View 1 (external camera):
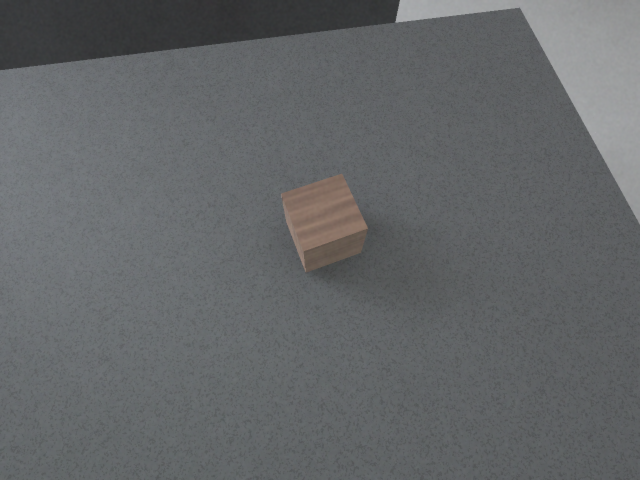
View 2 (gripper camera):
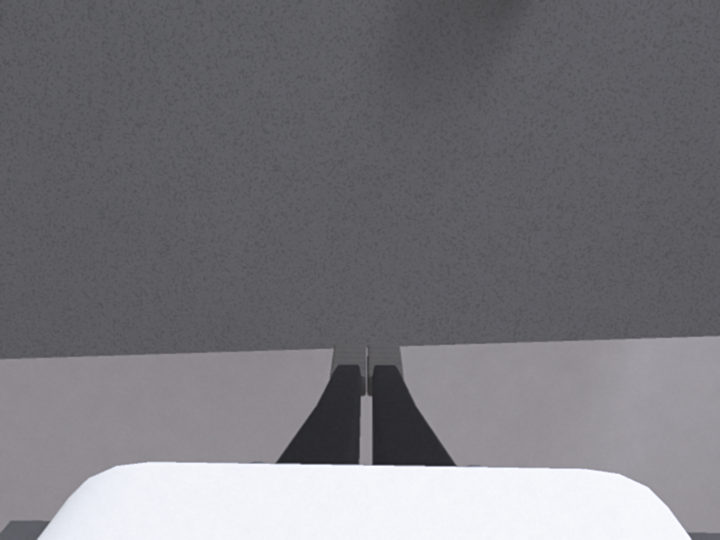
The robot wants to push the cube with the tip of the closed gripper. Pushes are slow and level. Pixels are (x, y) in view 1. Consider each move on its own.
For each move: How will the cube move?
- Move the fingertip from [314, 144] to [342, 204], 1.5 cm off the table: It slides, and turns clockwise by about 30° (seen from above).
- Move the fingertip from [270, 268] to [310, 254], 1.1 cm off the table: It slides, and turns counterclockwise by about 10° (seen from above).
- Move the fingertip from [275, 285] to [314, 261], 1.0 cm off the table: It slides, and turns counterclockwise by about 15° (seen from above).
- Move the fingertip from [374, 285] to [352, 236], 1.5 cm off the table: It slides, and turns counterclockwise by about 25° (seen from above).
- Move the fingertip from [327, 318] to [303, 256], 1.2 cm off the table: It slides, and turns clockwise by about 25° (seen from above).
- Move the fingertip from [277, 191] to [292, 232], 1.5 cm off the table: It slides, and turns counterclockwise by about 40° (seen from above).
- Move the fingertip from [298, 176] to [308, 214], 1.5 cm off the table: It slides, and turns counterclockwise by about 15° (seen from above).
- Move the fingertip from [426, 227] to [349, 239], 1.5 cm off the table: It slides, and turns clockwise by about 15° (seen from above).
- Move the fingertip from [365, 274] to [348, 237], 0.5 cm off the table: It slides, and turns counterclockwise by about 35° (seen from above).
